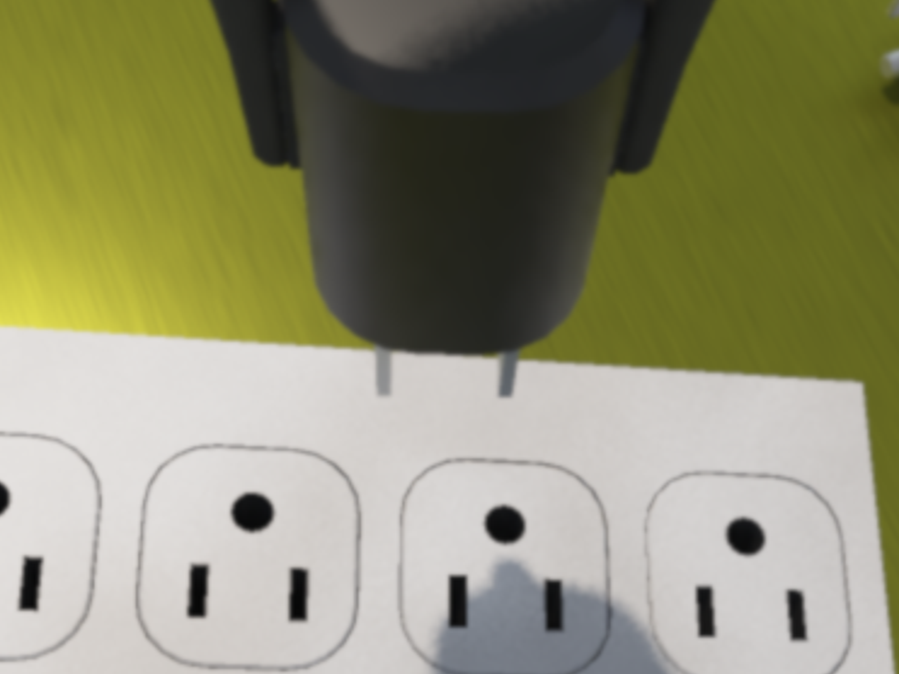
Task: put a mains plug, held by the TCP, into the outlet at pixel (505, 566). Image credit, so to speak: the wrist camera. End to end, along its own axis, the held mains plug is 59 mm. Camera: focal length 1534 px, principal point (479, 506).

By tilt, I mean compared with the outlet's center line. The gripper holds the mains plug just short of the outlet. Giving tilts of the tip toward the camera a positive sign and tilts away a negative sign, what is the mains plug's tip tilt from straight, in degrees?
-2.7°
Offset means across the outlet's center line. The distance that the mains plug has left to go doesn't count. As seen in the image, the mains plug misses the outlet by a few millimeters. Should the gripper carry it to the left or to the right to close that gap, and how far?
To the right, 16.9 mm
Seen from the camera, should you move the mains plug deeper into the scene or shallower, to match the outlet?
Shallower
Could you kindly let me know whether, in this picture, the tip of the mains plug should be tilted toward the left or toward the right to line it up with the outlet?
The tip should be tilted toward the left.
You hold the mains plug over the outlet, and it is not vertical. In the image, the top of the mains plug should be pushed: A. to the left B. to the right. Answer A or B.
B
